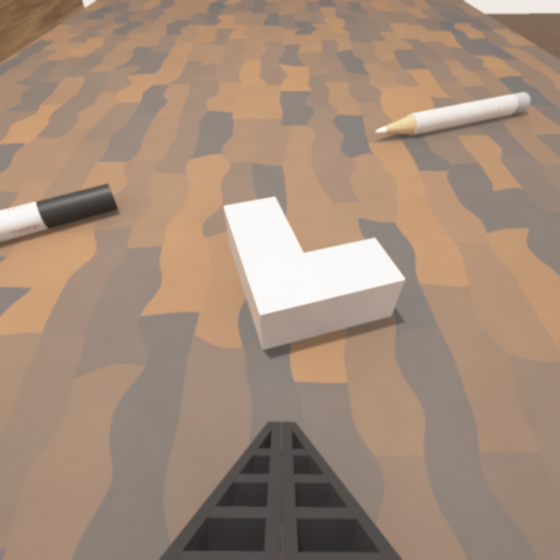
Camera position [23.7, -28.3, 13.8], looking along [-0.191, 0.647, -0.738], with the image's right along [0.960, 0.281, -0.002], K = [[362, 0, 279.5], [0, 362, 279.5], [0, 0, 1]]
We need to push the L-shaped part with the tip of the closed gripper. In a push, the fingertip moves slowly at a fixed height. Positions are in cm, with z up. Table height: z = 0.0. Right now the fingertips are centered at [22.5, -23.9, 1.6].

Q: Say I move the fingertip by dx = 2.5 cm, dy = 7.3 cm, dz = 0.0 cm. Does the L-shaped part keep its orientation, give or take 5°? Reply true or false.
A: false

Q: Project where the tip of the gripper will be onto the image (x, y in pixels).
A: [380, 287]

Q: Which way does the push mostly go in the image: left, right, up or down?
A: up

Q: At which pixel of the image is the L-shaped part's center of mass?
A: [294, 272]

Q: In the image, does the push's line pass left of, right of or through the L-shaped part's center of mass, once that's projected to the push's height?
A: Right of it

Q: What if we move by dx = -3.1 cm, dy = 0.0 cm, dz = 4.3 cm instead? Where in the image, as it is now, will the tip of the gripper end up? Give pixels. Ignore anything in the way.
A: [167, 333]
